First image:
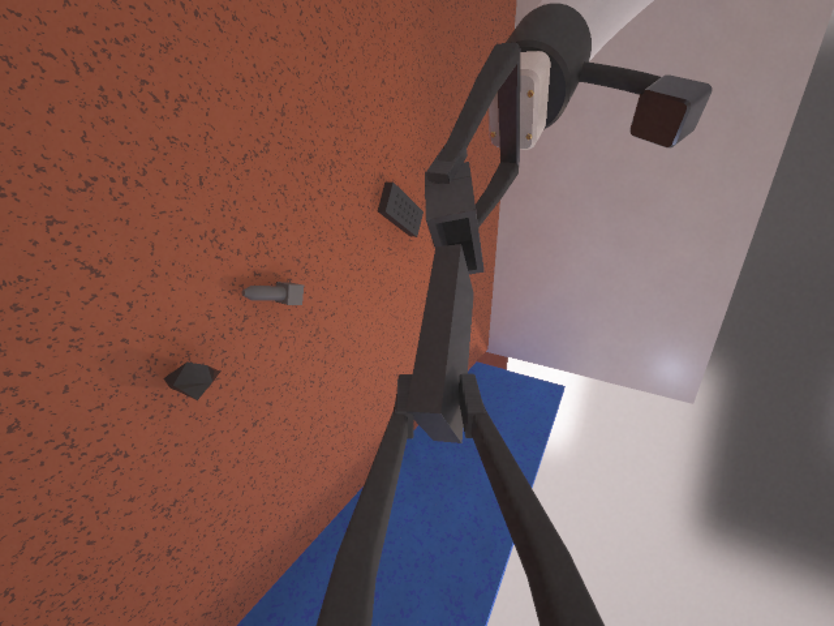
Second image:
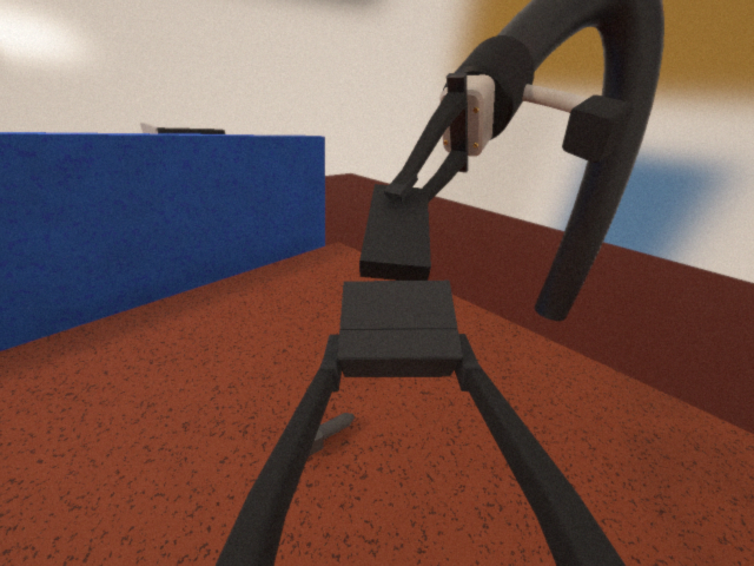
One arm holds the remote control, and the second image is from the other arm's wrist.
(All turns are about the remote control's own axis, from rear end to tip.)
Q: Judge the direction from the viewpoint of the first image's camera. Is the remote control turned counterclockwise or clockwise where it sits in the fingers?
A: Counterclockwise

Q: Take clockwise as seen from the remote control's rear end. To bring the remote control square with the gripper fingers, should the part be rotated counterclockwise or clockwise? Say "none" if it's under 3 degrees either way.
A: Clockwise
